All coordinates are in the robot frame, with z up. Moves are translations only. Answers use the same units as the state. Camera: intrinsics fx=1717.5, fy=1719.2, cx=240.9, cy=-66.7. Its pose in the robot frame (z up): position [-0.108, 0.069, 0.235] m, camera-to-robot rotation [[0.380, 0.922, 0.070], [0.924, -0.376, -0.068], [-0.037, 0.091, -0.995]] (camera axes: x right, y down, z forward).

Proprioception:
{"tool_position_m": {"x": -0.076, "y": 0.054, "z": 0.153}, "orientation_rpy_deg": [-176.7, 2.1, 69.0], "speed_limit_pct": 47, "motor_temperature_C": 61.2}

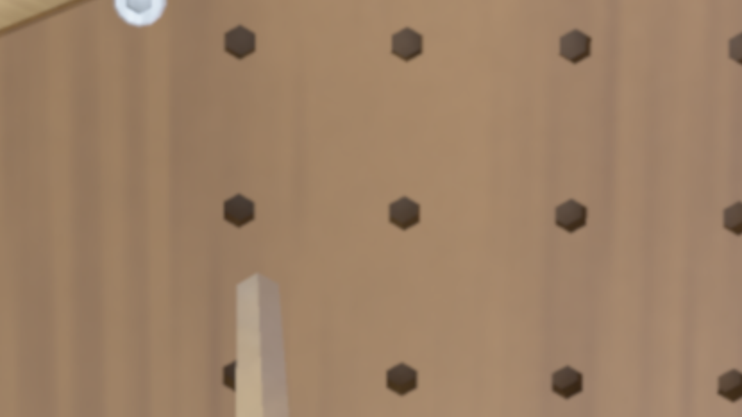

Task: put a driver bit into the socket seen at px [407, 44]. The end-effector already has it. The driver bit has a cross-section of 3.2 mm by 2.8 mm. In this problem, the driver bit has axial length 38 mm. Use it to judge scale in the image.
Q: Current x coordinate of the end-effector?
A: -0.076
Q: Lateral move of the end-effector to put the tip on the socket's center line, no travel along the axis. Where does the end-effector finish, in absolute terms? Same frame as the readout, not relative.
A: {"x": -0.076, "y": 0.069, "z": 0.153}
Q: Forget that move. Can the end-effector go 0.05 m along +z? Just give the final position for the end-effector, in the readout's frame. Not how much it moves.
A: {"x": -0.076, "y": 0.054, "z": 0.203}
